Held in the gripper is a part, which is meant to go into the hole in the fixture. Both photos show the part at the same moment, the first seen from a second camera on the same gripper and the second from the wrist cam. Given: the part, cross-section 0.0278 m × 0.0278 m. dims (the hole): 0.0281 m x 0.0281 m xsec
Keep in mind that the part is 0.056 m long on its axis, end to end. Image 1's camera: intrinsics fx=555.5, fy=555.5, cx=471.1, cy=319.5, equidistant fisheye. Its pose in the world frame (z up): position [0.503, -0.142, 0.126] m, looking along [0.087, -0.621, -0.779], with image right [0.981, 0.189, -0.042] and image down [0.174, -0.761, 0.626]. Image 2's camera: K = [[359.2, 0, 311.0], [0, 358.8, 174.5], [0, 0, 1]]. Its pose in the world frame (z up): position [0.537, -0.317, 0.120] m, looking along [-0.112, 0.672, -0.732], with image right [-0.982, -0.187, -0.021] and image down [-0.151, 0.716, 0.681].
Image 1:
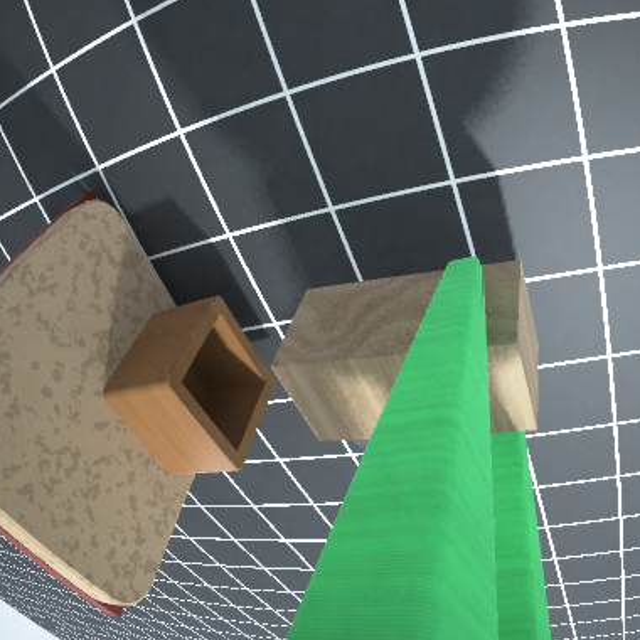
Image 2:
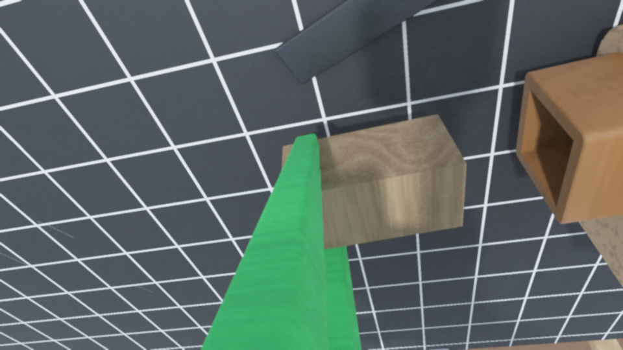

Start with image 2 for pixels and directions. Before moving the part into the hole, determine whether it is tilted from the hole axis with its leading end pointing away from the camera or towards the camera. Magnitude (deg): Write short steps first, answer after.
If it were straight, the part would be seen about 81° from end-on
It's seen about 76° from end-on
Its tail end leans 81 - 76 = 5° towards the camera, so its leading end points away from the camera
Final answer: away, 5 degrees
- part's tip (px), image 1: x=312, y=365
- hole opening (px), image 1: x=227, y=381
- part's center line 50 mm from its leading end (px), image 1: x=504, y=347
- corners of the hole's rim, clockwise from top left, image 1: x=220, y=313, x=265, y=381, x=237, y=451, x=181, y=381
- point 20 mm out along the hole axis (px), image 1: x=285, y=371
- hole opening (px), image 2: x=542, y=147
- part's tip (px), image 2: x=450, y=169
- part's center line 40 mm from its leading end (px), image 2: x=335, y=190
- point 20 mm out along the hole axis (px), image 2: x=478, y=159
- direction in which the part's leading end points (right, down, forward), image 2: [0.97, -0.19, -0.12]
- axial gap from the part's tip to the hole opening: 29.4 mm
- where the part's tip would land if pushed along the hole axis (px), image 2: x=543, y=152
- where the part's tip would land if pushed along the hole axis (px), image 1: x=224, y=381
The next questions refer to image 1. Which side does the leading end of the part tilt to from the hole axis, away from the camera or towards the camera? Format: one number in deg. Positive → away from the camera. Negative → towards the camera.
1
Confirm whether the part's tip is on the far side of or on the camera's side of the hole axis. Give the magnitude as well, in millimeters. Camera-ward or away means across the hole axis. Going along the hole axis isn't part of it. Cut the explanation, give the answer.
camera's side, 1.5 mm
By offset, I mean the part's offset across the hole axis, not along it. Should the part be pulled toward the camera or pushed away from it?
pushed
